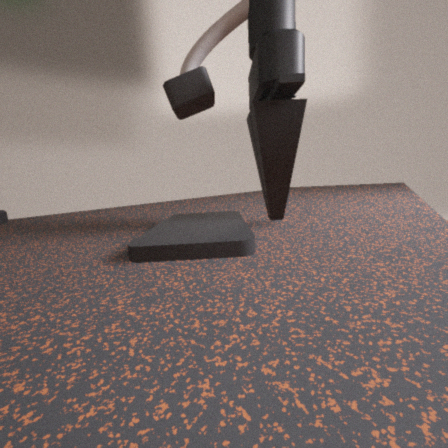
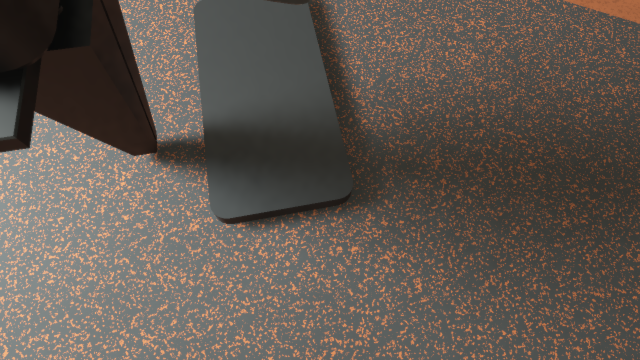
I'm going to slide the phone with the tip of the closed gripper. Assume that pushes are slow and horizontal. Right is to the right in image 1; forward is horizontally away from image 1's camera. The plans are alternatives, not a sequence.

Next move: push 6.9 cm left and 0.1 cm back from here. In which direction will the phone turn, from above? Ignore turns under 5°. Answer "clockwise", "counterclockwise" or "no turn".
counterclockwise

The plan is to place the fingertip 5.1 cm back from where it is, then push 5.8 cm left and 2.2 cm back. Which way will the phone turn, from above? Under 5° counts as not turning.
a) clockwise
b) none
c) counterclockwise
a

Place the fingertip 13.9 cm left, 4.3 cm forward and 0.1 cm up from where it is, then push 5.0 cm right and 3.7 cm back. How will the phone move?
It slides, and turns clockwise by about 15° (seen from above).

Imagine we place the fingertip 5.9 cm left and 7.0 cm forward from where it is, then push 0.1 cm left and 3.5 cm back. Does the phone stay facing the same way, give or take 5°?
Yes.

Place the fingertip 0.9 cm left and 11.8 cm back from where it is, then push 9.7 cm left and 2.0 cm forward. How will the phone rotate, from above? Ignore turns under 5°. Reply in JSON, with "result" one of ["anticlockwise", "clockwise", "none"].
{"result": "clockwise"}

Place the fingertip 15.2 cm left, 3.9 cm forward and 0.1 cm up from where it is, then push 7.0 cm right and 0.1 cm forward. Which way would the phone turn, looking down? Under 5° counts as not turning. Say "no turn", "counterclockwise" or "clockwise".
clockwise

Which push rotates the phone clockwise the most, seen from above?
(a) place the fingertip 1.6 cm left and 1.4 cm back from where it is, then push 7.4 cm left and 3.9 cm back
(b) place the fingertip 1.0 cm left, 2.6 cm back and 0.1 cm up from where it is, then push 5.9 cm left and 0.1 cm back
(a)

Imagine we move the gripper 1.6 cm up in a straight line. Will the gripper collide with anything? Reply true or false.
false

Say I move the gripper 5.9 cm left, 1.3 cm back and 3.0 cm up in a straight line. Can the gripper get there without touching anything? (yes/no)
yes
